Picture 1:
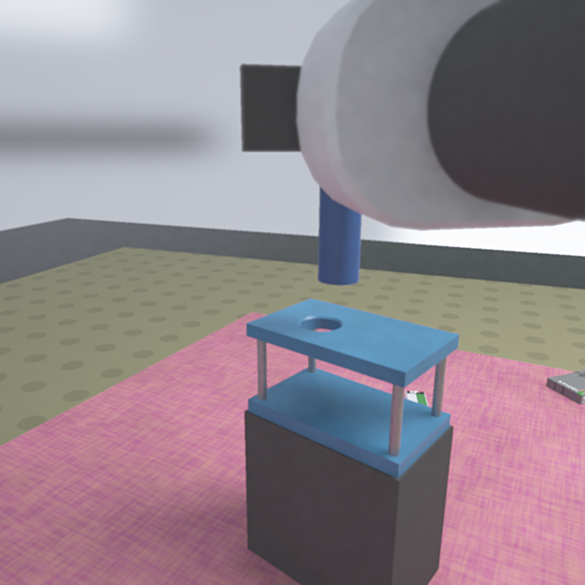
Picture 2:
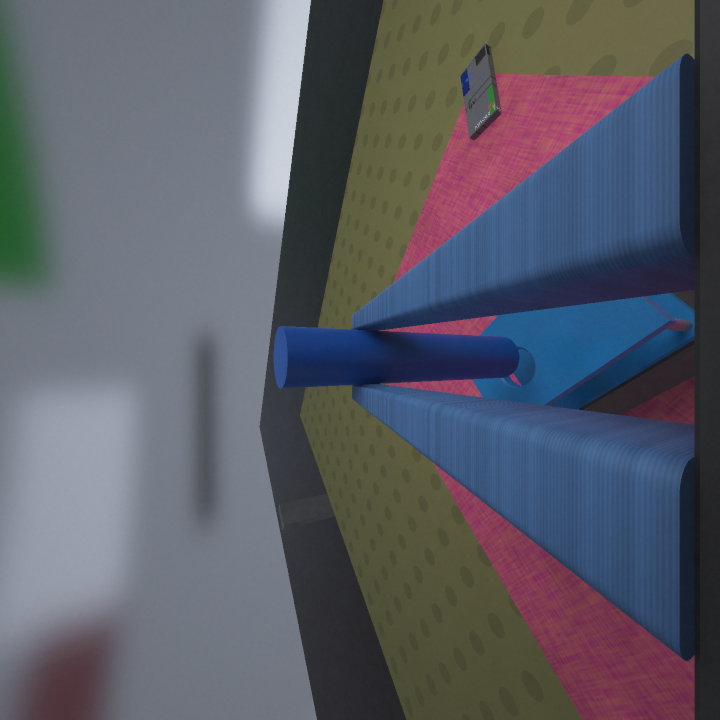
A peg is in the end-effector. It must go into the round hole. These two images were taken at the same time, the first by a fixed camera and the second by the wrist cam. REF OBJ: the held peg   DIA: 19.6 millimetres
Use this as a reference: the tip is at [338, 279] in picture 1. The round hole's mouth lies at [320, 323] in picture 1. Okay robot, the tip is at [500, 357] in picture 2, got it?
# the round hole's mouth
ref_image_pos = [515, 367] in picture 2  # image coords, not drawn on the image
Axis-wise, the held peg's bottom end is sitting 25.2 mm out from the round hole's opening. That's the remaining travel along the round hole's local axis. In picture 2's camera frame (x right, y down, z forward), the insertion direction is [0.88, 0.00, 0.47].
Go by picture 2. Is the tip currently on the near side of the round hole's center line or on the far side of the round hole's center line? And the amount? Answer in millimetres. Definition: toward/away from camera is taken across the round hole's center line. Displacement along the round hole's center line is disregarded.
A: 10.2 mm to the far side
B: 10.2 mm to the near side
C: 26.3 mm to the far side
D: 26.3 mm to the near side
B
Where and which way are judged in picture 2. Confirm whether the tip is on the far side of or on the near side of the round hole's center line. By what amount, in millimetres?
10.2 mm to the near side
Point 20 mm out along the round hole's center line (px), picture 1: [321, 285]
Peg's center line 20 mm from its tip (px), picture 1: [339, 238]
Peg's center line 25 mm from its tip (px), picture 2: [461, 357]
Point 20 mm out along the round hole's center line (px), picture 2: [490, 368]
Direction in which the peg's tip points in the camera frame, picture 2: [0.88, 0.00, 0.47]
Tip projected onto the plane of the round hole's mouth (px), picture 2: [533, 357]
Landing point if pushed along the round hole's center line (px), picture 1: [336, 329]
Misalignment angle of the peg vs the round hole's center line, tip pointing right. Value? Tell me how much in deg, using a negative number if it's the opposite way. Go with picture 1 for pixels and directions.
0
